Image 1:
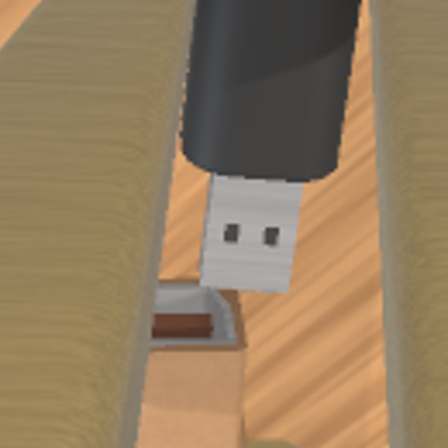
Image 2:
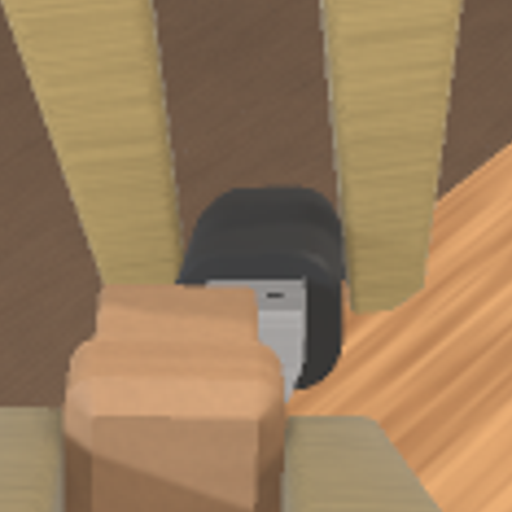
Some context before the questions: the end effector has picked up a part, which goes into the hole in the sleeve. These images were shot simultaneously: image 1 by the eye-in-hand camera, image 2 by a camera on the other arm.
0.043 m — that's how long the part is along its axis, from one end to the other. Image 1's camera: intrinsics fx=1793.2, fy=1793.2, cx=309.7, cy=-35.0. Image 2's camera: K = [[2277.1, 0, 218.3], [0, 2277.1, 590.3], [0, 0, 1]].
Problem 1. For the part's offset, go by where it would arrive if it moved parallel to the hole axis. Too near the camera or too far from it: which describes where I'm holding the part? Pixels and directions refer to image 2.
Too far from it.
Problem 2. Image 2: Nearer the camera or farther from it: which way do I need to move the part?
Nearer the camera.
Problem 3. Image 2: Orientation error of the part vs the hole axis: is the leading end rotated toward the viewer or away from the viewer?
Toward
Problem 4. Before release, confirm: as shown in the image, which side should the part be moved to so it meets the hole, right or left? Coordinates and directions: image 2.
Left
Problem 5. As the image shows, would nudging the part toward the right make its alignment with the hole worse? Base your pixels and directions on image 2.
Yes
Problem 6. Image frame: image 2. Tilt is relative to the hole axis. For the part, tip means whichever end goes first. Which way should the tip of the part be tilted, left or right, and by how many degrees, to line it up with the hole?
Right, 3.6 degrees
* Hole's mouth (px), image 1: x=177, y=313
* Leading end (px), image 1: x=241, y=273
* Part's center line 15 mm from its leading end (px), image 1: x=261, y=122
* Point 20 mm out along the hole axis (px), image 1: x=189, y=124
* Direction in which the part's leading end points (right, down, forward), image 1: [-0.13, 0.95, 0.29]
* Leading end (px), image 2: x=251, y=358
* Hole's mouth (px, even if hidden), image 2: x=176, y=354
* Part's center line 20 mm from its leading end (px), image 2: x=261, y=300
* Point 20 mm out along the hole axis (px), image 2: x=178, y=266
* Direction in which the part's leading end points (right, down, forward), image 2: [-0.06, 0.35, -0.94]
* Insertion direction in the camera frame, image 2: [0.01, 0.46, -0.89]
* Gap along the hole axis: 3.4 mm
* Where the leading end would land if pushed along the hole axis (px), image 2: x=252, y=374
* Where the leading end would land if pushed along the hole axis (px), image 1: x=239, y=303
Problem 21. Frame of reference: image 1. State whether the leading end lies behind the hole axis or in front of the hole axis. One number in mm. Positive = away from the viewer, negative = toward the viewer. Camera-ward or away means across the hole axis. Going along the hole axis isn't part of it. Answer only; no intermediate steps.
+2.2
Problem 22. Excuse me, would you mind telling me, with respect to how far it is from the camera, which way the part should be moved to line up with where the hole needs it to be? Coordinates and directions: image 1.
Nearer the camera
